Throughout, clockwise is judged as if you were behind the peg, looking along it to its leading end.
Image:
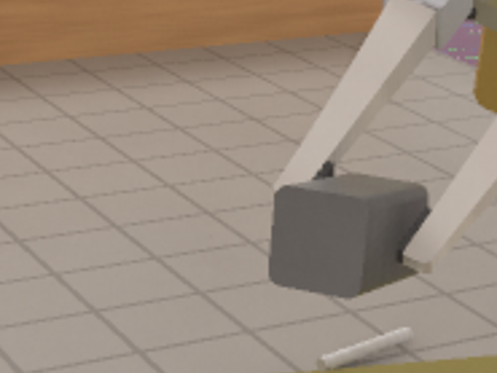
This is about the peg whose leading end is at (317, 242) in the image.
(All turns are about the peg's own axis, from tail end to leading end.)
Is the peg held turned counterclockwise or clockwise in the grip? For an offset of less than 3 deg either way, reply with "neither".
clockwise
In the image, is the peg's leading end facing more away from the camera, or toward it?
toward
